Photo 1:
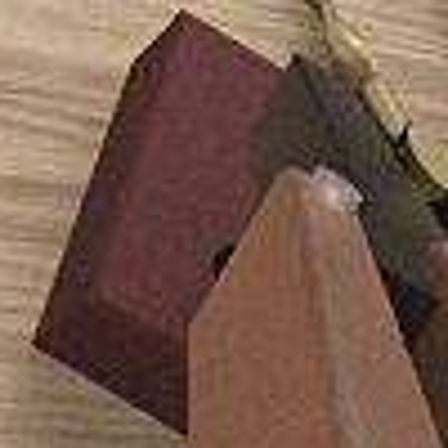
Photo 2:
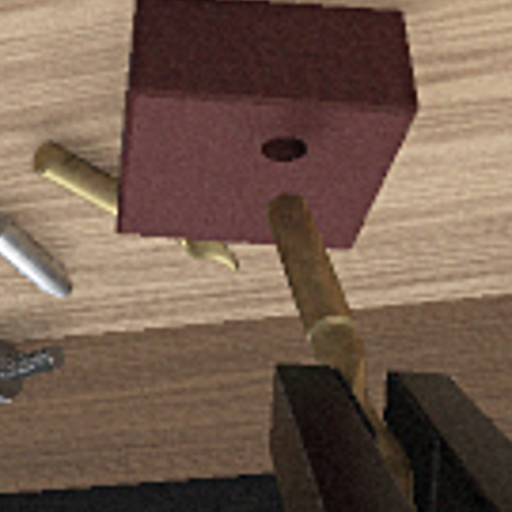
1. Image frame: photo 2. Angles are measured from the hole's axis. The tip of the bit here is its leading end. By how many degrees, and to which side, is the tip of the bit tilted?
12.1° to the left
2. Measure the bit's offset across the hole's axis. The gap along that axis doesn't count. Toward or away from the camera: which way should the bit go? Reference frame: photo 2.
Toward the camera
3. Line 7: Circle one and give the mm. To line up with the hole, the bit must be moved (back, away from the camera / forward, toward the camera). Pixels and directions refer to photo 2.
Forward, toward the camera, 5.9 mm
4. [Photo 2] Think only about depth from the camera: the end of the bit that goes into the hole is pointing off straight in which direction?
Away from the camera
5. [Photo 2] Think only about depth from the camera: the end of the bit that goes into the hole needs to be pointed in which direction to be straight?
Toward the camera
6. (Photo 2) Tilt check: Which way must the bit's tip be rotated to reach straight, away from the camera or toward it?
The tip must be rotated 18.0° toward the camera.
